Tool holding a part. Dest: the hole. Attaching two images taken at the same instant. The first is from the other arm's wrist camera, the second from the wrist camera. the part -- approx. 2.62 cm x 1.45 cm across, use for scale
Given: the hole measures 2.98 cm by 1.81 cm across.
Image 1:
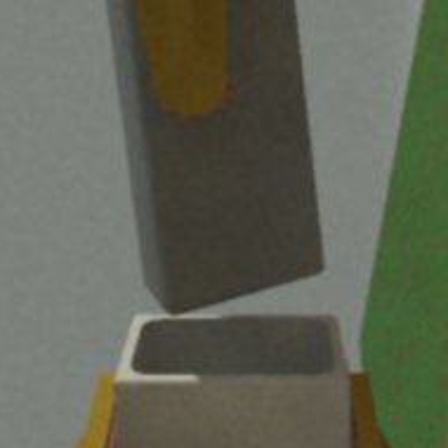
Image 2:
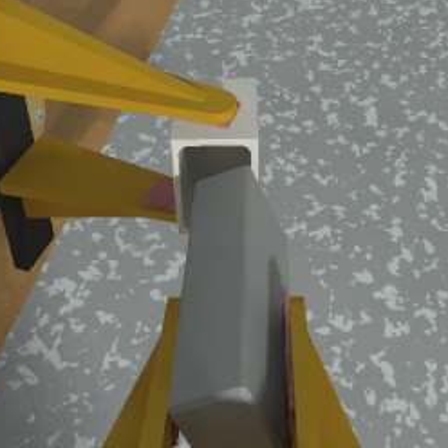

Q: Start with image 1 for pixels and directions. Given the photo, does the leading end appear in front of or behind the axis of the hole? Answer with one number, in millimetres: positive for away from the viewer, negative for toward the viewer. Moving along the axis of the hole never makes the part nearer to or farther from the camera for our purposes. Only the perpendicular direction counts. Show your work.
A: Image 1: leading end at (234, 280), hole at (234, 344)
Image 2: leading end at (242, 210), hole at (216, 189)
Let g be the gap along the axis, d the offset away from image 1's camera, and s the offset to the right in image 1
s ≈ 0.1 mm
In image 1 it looks 9.6 mm out along the axis: 0.9 g + 0.44 d = 9.6
In image 2 it looks 6.7 mm across the axis (right is positive): 1.0 d + 0.08 s = 6.7
Solving: g = 7.4 mm, d = 6.7 mm
=> 6.7

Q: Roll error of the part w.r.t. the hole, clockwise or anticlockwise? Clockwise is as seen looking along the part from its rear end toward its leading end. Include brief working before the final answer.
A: Across its leading end, its midline runs from (160, 301) to (303, 260)
Matched to the hole, that would run from (157, 288) to (311, 271)
So it's rolled about 22° anticlockwise
=> anticlockwise

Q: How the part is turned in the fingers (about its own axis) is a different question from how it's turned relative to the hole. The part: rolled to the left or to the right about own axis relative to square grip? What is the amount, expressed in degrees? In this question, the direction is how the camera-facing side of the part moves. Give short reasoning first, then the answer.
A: Across its leading end, its midline runs from (160, 301) to (303, 260)
Square in the fingers, that would run from (157, 288) to (311, 271)
So it's rolled about 22° to the right
=> right, 22°

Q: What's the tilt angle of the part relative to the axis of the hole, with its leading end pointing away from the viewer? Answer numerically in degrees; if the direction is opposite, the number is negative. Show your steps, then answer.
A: If it were straight, the part would be seen about 68° from end-on
It's seen about 67° from end-on
Its rear end leans 68 - 67 = 1° toward the viewer, so its leading end points away from the viewer
=> 1
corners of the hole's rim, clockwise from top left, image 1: (143, 318), (327, 318), (337, 374), (127, 374)
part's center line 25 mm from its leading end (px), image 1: (215, 126)
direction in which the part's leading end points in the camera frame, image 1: [0.12, 0.99, 0.11]
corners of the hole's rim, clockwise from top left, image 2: (177, 146), (251, 145), (251, 229), (183, 230)
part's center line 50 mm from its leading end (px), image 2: (237, 396)
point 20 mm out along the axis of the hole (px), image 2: (213, 253)
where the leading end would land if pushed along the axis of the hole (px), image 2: (242, 189)
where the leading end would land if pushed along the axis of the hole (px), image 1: (234, 325)
